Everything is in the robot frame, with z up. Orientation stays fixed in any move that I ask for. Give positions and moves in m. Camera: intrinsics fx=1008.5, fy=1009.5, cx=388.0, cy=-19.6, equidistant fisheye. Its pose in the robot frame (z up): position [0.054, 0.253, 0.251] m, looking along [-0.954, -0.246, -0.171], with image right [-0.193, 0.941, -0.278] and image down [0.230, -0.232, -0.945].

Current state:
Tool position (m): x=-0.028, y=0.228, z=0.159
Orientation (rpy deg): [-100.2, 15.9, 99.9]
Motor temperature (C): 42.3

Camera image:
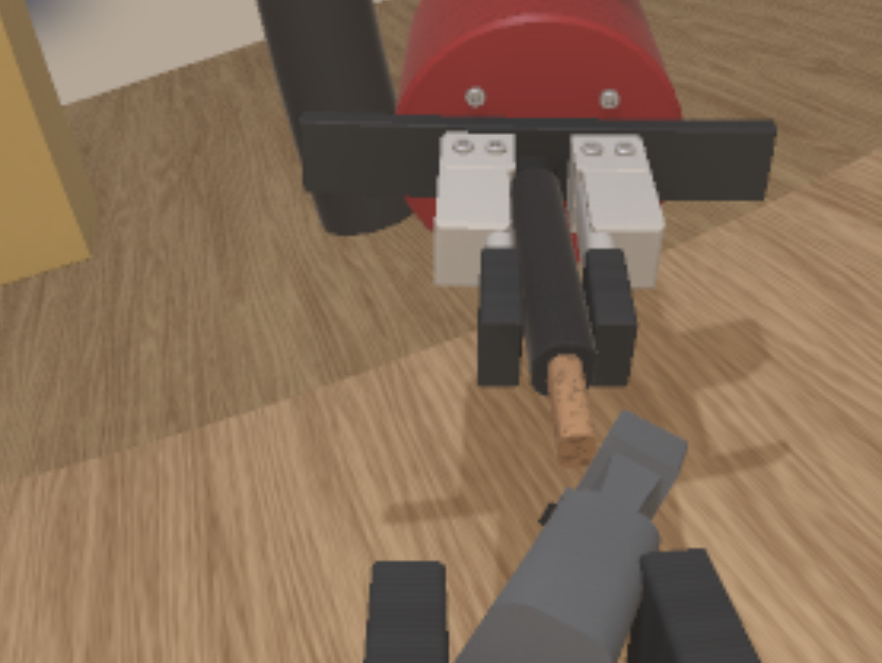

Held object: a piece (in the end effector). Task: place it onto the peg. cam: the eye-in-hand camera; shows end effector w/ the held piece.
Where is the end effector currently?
x=-0.028, y=0.228, z=0.159

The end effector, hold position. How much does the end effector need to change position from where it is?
x=0.000, y=0.000, z=0.000

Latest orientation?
[-100.2, 15.9, 99.9]

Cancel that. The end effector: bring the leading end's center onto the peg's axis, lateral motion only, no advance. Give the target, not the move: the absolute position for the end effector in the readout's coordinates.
x=-0.027, y=0.219, z=0.157
